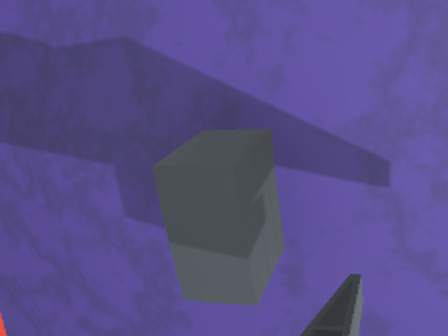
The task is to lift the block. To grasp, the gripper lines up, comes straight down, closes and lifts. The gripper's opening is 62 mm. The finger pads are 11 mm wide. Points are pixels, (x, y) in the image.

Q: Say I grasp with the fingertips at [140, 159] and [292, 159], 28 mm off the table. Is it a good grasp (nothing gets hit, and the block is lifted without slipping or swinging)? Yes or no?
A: Yes
